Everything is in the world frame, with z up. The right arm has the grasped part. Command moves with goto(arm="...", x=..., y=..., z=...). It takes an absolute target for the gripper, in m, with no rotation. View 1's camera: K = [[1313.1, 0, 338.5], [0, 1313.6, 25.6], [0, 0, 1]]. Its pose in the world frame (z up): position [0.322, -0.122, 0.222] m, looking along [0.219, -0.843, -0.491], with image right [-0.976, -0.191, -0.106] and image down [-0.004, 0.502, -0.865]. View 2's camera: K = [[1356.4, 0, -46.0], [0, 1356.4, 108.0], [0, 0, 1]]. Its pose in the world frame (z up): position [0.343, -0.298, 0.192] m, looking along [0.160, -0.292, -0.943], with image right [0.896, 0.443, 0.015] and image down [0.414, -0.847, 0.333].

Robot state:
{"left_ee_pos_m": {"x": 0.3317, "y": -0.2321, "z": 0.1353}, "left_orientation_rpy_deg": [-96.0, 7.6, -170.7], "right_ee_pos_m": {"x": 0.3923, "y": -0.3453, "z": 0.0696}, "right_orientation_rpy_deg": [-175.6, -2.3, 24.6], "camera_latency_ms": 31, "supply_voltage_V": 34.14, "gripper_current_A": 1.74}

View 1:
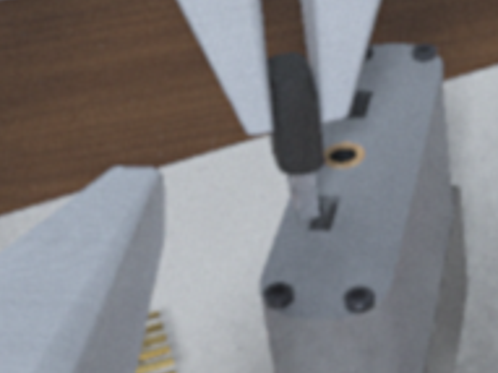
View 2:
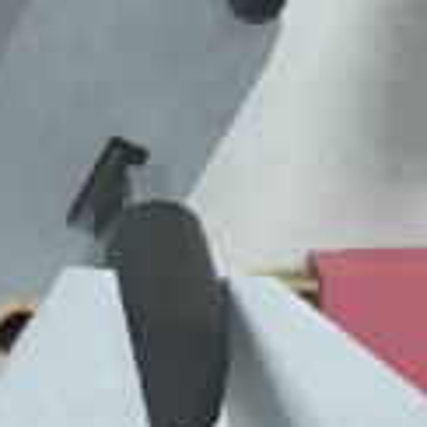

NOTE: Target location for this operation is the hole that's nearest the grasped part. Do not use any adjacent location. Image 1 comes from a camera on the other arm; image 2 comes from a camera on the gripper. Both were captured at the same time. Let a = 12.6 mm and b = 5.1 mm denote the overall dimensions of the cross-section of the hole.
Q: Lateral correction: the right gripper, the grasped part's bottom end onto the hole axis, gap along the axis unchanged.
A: goto(arm="right", x=0.3878, y=-0.3450, z=0.0696)
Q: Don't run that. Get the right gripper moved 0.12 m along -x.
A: goto(arm="right", x=0.2723, y=-0.3453, z=0.0696)
